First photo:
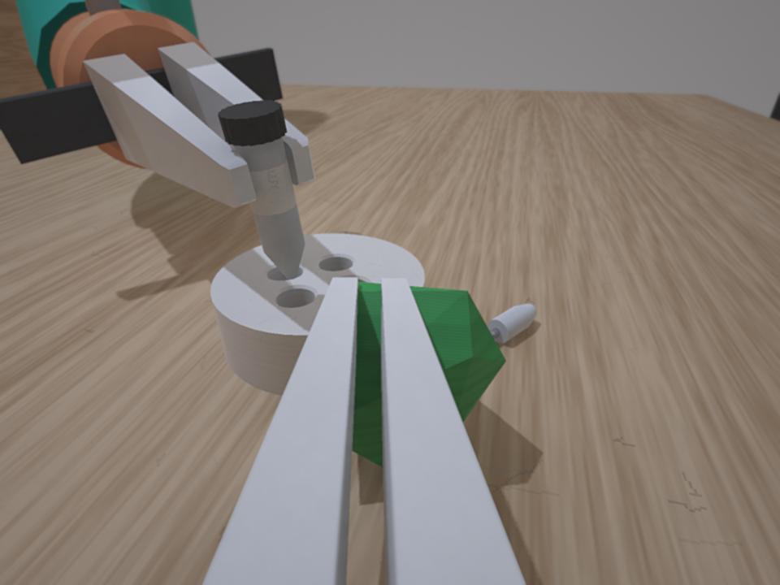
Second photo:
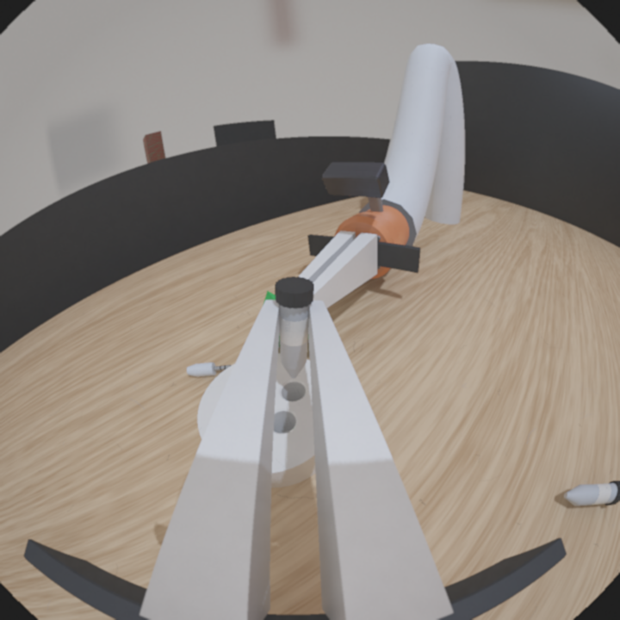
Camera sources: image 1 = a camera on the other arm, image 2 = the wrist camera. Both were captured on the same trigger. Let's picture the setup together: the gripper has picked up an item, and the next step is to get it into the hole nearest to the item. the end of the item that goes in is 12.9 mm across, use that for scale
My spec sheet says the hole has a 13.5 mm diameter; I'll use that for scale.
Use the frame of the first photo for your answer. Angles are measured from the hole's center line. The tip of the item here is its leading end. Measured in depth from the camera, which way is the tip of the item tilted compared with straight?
Away from the camera
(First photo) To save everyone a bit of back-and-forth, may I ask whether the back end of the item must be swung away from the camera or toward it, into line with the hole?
Away
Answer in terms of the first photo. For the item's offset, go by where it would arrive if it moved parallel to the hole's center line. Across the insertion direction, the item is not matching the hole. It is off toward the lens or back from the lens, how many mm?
Toward the lens, 2.9 mm.
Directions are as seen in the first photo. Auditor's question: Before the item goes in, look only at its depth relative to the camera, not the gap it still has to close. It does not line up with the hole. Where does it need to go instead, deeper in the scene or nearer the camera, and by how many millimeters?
Deeper in the scene, 2.9 mm
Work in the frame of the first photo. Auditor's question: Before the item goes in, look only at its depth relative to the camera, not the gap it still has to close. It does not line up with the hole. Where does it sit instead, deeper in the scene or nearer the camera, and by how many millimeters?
Nearer the camera, 2.9 mm
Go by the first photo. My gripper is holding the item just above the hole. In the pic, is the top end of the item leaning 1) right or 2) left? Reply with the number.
2
